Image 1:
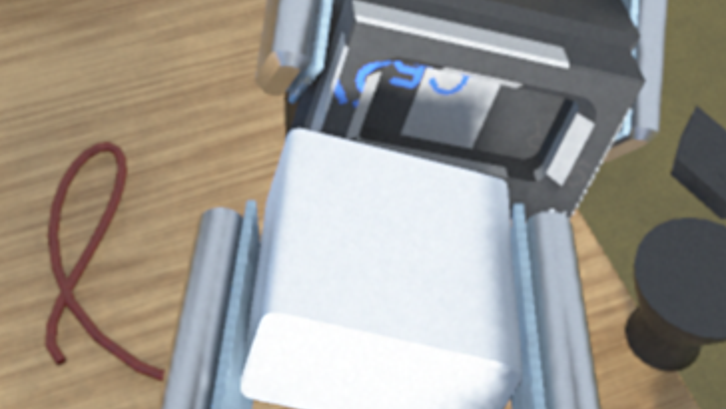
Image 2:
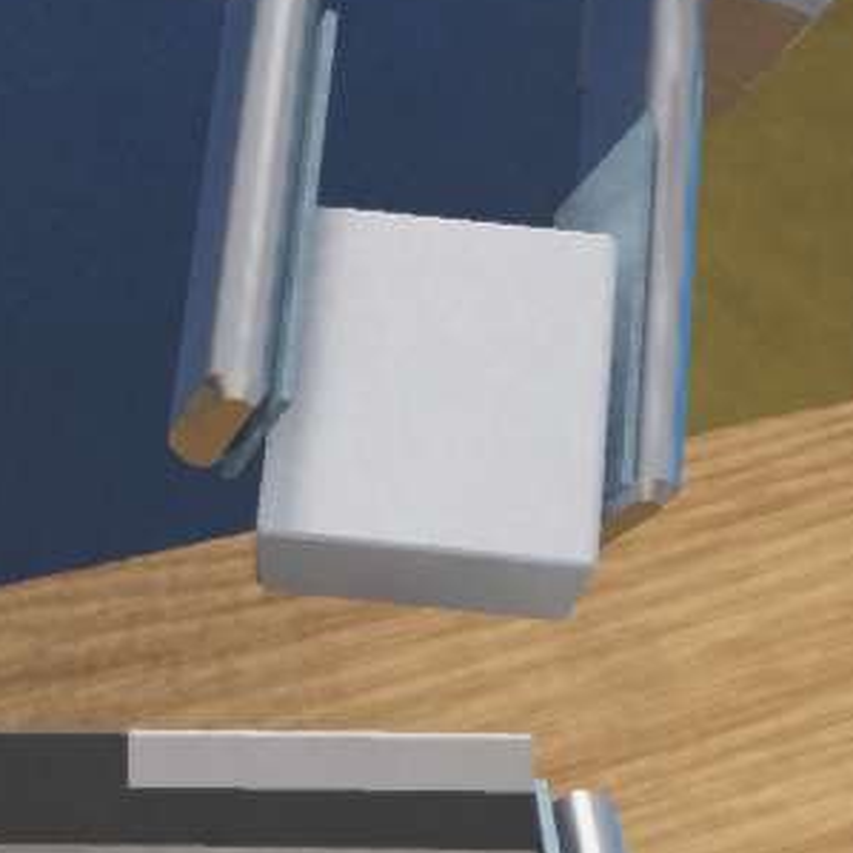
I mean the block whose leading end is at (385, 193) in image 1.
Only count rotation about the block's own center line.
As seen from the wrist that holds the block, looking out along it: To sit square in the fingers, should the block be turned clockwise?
No

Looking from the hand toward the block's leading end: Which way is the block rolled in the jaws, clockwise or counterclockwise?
Clockwise

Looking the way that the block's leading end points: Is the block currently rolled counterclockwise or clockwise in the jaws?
Clockwise

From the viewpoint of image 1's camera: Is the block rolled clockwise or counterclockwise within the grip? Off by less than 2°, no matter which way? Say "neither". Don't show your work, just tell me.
Clockwise
